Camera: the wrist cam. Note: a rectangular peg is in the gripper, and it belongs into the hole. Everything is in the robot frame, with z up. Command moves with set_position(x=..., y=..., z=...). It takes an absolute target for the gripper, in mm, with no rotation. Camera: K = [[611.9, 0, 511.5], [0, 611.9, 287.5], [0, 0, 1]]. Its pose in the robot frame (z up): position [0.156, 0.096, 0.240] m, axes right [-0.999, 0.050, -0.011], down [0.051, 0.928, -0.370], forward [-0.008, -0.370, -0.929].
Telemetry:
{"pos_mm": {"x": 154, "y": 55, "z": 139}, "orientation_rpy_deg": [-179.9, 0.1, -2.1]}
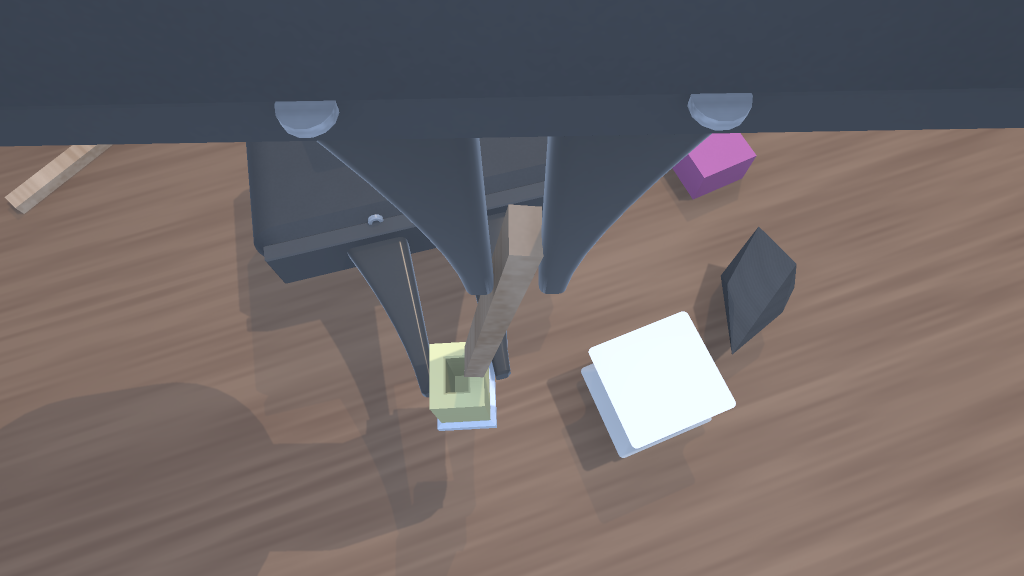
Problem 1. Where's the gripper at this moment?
{"x": 154, "y": 55, "z": 139}

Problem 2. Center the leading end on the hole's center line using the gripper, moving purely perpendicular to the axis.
set_position(x=159, y=58, z=139)
